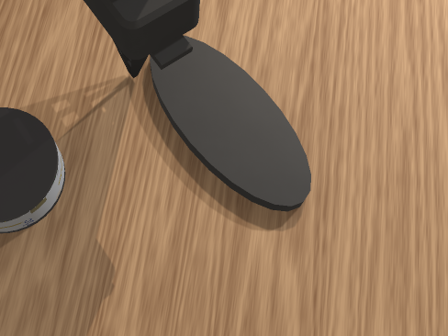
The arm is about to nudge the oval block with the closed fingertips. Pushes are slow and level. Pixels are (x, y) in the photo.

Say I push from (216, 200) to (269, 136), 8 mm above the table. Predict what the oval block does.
It slides, and turns counterclockwise by about 30° (seen from above).
